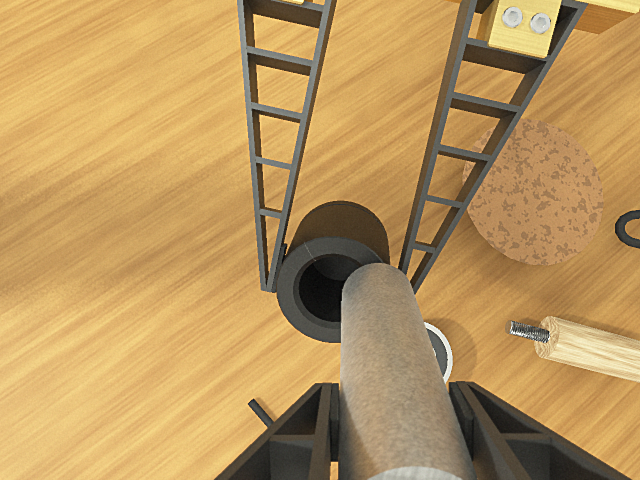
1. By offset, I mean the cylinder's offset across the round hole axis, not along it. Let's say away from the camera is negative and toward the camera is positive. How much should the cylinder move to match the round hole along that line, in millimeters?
-1.1 mm
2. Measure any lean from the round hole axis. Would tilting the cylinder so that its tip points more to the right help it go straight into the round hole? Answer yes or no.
yes
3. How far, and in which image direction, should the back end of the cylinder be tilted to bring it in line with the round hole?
2° to the left
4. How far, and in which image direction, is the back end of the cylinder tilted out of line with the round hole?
2° to the right
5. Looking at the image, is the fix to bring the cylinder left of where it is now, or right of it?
The fix is to bring it left.
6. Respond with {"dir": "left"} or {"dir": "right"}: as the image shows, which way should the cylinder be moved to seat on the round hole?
{"dir": "left"}
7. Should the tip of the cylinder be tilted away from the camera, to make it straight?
No
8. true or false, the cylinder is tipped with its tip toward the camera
false
